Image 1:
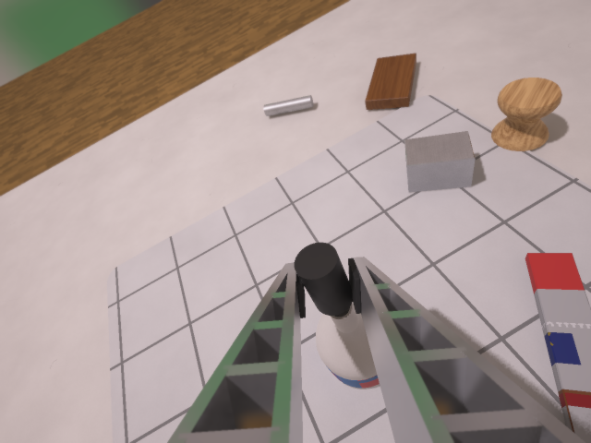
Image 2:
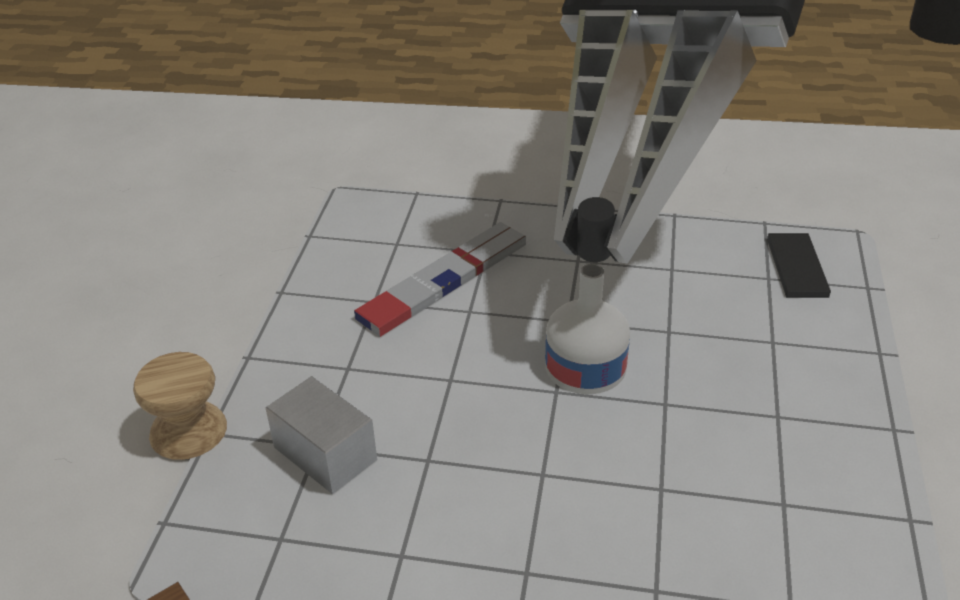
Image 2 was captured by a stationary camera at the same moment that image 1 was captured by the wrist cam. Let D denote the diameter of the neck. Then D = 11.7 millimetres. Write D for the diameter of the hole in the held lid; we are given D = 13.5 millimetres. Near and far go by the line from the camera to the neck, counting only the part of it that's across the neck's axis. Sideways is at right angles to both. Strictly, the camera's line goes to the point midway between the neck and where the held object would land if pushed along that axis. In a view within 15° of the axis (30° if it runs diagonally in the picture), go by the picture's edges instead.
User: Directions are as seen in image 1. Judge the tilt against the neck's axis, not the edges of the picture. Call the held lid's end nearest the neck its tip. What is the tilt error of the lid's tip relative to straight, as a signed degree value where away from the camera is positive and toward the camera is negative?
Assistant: -7°
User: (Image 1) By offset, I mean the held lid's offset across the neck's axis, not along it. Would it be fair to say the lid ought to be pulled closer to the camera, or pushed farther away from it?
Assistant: pushed
